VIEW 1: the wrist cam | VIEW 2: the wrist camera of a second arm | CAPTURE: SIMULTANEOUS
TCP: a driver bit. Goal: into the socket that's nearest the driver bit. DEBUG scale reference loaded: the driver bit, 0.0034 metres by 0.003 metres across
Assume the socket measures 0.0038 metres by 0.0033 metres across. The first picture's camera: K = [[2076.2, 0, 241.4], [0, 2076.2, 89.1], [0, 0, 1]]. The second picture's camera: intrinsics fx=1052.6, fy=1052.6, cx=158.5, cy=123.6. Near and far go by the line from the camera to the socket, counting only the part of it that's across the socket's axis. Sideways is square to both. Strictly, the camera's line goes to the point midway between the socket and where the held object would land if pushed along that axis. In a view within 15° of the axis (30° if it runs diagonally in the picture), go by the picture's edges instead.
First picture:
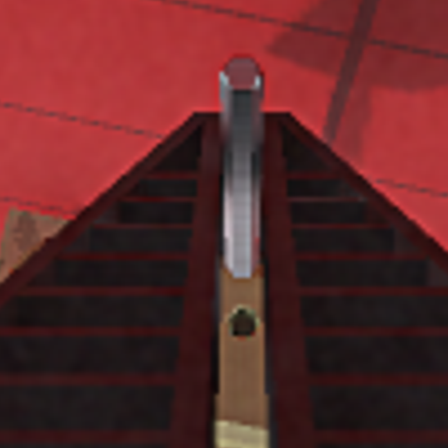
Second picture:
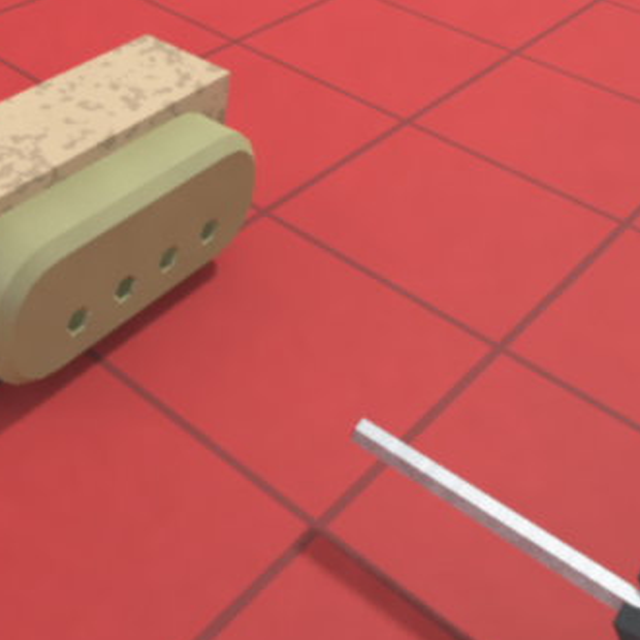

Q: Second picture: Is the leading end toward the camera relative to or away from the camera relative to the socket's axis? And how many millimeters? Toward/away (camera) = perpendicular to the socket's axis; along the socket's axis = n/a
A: toward, 0.7 mm

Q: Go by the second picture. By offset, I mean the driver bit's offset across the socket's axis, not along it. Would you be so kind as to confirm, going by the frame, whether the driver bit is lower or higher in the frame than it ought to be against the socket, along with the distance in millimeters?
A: Higher, 0.7 mm

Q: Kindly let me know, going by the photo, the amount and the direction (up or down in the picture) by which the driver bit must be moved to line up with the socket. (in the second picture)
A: Down, 0.7 mm

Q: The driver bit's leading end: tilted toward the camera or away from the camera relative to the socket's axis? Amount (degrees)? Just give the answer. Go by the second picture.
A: 0°

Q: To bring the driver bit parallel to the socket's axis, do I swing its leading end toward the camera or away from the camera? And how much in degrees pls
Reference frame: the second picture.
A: 0°

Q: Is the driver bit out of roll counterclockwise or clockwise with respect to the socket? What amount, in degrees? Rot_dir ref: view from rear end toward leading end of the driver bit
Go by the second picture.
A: Can't tell exactly from this view: probably between 8° counterclockwise and 39° counterclockwise. I'd look again from closer, or from another side.
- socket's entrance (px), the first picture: (243, 322)
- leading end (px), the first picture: (241, 263)
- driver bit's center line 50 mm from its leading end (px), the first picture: (241, 133)
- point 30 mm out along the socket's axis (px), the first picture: (243, 270)
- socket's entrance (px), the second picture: (125, 288)
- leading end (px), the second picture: (357, 429)
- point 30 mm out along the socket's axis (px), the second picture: (303, 401)
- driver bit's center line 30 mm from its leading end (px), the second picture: (602, 585)
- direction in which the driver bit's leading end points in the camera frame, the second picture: [-0.75, -0.38, 0.54]
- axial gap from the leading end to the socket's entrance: 37.7 mm
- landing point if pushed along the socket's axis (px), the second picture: (126, 283)
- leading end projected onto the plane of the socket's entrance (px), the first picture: (241, 330)
